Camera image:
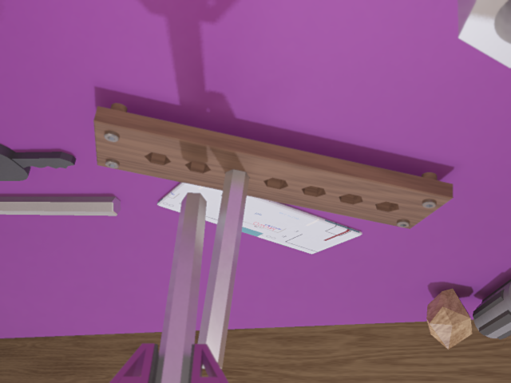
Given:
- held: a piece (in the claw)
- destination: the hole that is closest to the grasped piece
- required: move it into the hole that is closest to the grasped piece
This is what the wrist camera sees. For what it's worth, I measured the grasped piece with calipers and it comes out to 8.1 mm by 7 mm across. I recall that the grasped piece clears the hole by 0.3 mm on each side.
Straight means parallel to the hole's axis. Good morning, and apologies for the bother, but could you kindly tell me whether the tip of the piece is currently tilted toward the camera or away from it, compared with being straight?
Away
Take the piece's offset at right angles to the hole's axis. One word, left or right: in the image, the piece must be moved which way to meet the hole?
left
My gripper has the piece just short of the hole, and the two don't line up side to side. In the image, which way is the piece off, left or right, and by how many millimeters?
Right, 0.8 mm
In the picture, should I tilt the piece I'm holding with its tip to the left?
No
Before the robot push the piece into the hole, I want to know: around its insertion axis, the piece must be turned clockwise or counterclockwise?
Clockwise
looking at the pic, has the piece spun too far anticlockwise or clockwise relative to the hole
anticlockwise
